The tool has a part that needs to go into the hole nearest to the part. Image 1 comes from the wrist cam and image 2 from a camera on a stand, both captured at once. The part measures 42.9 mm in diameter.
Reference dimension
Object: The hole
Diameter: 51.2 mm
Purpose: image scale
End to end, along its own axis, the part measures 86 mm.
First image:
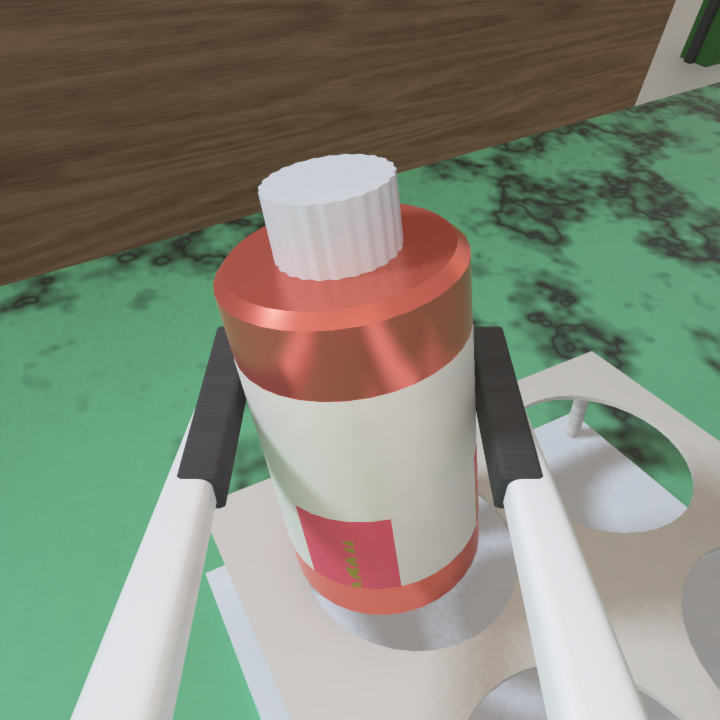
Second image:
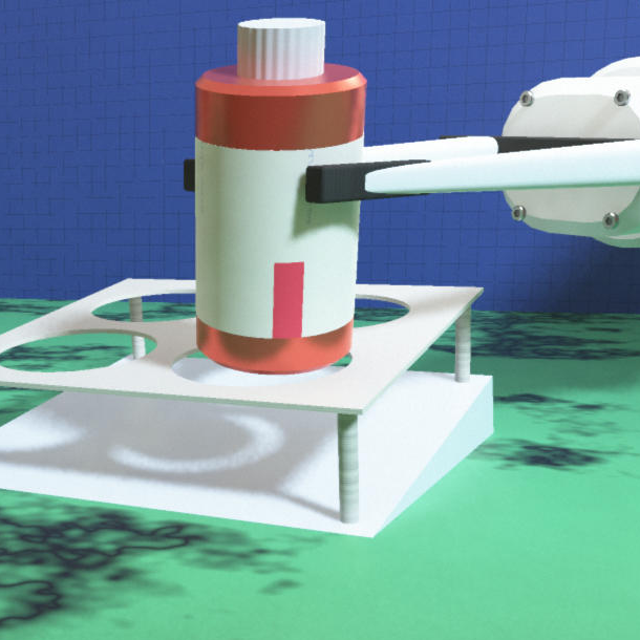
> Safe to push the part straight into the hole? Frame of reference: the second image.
Not yet. Tilt the part's back end 3 degrees to the left and 7 degrees away from the viewer, pivoting on its leading end. Shift the part 4 mm to the left and 4 mm away from the viewer. Then guide it straight in.
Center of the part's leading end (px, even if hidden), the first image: (386, 535)
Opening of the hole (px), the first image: (409, 546)
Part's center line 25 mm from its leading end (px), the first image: (374, 460)
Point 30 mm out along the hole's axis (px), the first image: (416, 459)
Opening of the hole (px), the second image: (260, 360)
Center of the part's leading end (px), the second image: (273, 347)
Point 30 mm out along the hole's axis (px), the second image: (255, 255)
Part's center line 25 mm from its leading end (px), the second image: (275, 261)
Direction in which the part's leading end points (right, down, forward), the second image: [0.04, 0.91, 0.41]
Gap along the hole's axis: 5 mm
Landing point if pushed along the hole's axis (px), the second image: (273, 363)
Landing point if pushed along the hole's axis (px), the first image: (386, 546)

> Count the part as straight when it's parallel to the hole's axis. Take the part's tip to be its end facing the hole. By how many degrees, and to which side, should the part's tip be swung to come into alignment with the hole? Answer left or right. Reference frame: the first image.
8 degrees, left

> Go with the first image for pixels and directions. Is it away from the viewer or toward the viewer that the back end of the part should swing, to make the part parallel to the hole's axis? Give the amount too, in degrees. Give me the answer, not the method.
Toward, 1 degree
